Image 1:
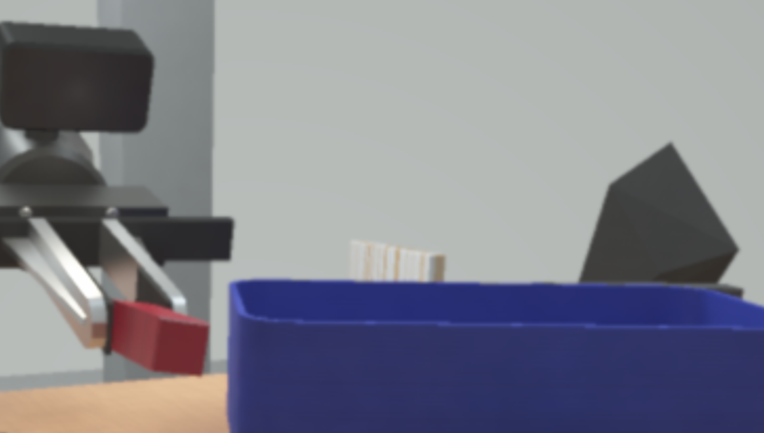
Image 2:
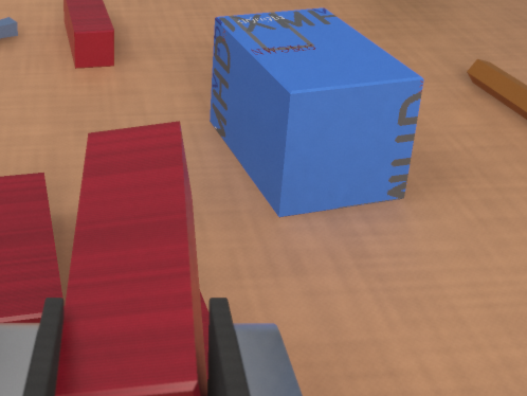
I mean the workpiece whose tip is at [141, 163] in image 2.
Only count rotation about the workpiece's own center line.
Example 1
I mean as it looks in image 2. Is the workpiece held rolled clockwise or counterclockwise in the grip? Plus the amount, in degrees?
Counterclockwise, 9.2°

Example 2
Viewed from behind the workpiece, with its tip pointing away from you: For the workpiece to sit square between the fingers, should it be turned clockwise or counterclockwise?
Clockwise

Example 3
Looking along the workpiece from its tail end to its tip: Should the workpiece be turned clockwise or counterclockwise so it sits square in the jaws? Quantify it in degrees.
Clockwise, 9.2°

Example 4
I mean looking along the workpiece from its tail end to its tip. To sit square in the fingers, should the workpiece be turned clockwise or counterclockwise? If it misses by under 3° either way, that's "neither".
Clockwise
